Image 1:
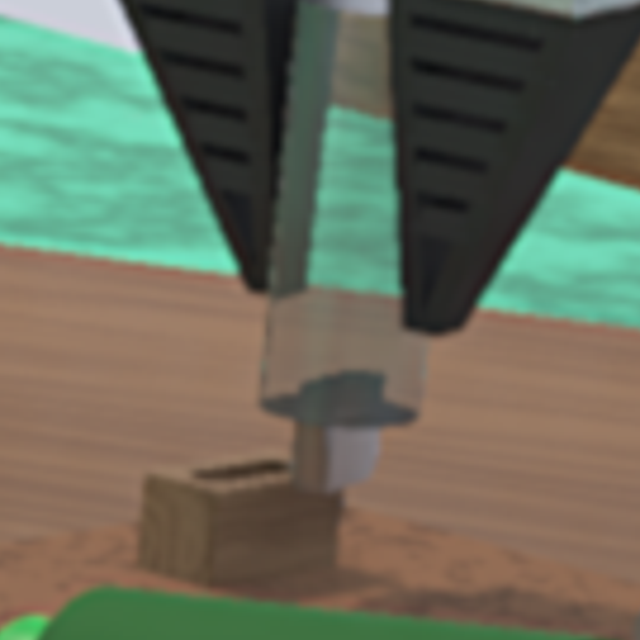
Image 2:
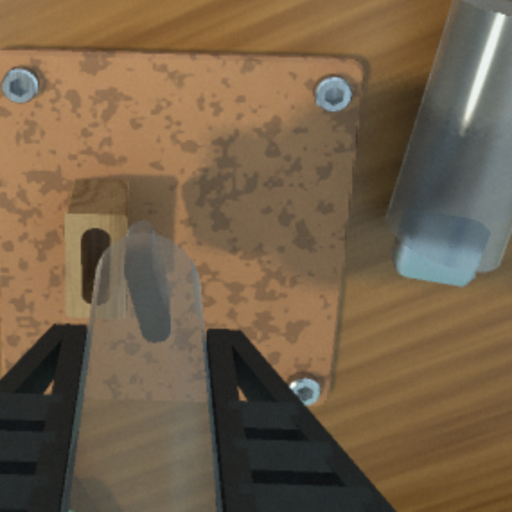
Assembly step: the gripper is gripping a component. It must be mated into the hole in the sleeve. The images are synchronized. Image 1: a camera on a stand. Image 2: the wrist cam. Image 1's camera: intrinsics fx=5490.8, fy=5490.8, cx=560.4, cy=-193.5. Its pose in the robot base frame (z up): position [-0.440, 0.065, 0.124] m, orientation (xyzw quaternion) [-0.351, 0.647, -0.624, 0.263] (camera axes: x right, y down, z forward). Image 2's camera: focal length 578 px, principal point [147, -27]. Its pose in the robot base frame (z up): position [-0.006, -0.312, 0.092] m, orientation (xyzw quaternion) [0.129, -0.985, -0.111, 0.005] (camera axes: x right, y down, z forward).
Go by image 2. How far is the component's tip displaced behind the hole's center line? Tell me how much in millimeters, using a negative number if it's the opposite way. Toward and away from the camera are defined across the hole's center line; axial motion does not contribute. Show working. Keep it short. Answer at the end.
Image 2: tip at [148, 253], hole at [95, 267]
Image 1: tip at [332, 482], hole at [245, 470]
Let g be the gap along the axis, d the offset away from image 2's camera, and s the offset to the right in image 2
s ≈ 8.2 mm
In image 2 it looks -3.0 mm out along the axis: 0.64 g + 0.76 d - 0.05 s = -3.0
In image 1 it looks -0.4 mm out along the axis: 0.98 g - 0.15 d - 0.14 s = -0.4
Solving: g = 0.2 mm, d = -3.6 mm
Answer: -3.6

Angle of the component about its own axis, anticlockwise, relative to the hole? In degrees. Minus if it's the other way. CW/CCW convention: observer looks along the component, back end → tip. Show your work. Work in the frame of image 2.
Across its tip, its midline runs from [137, 255] to [159, 251]
Matched to the hole, that would run from [137, 253] to [160, 253]
So it's rolled about 15° anticlockwise
Answer: 15

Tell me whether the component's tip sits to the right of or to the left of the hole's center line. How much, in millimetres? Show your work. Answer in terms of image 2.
Tip at [148, 253], hole at [95, 267]
Gap along the axis ≈ 0.2 mm
Pushed straight in, it lands at [148, 252]
Its miss has a component of 51.3 px to the right
Scale that way ≈ 6.24 px/mm
Offset = 51.3 / 6.24 = 8.2 mm
Answer: 8.2 mm right

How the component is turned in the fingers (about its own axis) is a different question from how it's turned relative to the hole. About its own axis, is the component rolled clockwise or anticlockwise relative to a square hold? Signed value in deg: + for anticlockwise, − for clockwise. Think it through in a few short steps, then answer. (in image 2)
Across its tip, its midline runs from [137, 255] to [159, 251]
Square in the fingers, that would run from [137, 253] to [160, 253]
So it's rolled about 15° anticlockwise
Answer: 15

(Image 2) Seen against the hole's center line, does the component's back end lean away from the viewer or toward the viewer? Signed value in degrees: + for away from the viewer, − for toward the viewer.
-1

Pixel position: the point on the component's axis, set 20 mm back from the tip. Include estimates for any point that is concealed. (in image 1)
[353, 279]

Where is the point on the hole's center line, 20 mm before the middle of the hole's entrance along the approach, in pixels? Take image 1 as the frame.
[265, 268]

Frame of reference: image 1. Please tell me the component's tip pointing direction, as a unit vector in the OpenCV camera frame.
[-0.11, 0.99, 0.07]

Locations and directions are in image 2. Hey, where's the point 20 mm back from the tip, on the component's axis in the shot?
[146, 362]

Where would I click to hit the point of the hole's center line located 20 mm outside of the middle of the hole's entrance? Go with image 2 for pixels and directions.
[79, 380]

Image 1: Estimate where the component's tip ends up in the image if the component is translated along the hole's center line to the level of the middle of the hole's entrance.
[331, 485]

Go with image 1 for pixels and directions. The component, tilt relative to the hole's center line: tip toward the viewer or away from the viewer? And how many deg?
1° toward
